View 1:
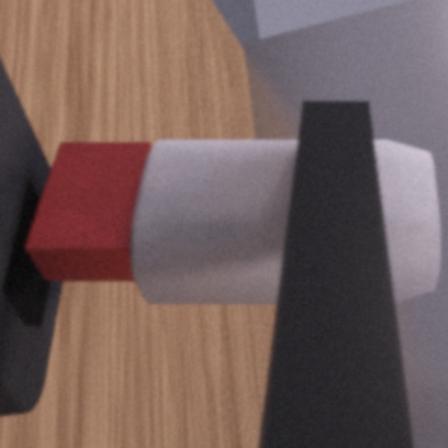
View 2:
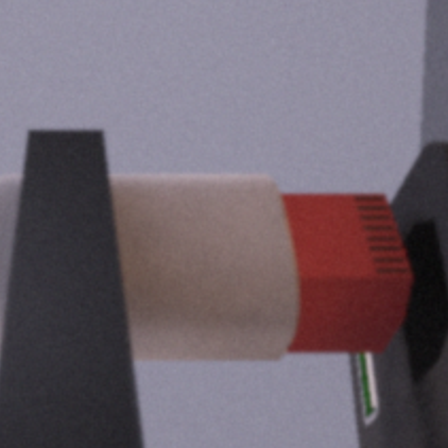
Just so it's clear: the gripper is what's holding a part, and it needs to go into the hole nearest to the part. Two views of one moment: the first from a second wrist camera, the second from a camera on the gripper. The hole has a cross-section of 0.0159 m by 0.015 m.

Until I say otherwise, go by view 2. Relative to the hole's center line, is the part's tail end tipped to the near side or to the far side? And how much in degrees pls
near side, 4 deg

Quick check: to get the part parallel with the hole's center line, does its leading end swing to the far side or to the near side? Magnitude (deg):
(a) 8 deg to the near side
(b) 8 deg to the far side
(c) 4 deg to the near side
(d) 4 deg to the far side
c
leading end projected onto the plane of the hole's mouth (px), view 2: [408, 267]
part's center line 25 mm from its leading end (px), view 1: [240, 219]
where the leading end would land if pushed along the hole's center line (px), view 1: [34, 222]

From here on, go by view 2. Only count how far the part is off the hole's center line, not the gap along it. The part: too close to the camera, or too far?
Too far
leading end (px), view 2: [382, 264]
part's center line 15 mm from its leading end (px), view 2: [257, 264]
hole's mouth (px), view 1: [33, 261]
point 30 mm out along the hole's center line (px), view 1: [257, 234]
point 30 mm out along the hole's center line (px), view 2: [157, 264]
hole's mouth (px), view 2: [421, 293]
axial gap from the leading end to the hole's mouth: 3 mm
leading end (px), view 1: [57, 219]

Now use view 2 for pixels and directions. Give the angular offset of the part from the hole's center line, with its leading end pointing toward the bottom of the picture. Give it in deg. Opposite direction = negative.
-6

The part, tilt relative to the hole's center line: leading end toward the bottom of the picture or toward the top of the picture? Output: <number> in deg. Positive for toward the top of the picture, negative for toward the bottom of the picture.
6
